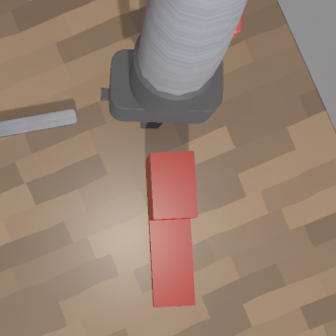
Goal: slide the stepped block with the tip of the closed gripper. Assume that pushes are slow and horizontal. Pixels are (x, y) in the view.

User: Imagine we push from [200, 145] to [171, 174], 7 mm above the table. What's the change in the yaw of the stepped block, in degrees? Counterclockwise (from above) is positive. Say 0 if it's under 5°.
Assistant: 16
